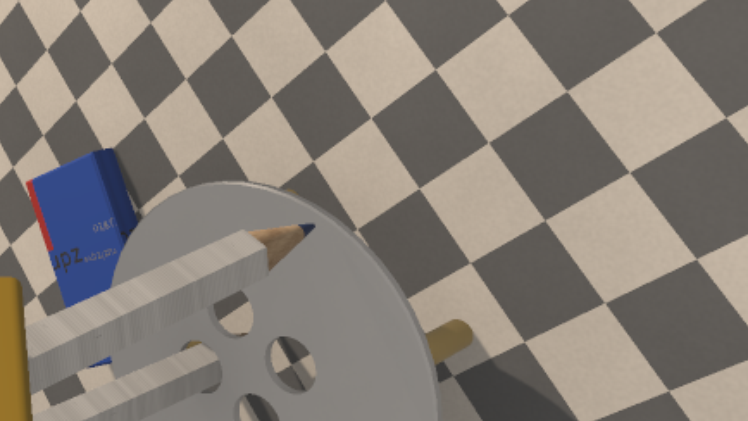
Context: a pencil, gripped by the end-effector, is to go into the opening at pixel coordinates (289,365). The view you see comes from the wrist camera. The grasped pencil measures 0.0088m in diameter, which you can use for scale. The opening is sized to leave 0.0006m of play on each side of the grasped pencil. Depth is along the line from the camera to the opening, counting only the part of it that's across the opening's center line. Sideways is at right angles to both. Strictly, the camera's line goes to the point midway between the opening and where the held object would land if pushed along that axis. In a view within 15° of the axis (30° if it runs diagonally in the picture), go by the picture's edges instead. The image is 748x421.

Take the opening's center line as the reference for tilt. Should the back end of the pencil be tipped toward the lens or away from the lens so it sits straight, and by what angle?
Toward the lens, 4°
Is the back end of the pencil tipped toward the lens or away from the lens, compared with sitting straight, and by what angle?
Away from the lens, 4°
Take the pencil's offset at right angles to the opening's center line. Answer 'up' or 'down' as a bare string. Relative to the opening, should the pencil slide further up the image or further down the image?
down
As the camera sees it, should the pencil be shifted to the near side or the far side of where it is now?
the far side
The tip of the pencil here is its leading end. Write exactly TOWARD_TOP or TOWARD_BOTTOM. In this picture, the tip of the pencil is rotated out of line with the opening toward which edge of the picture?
TOWARD_TOP
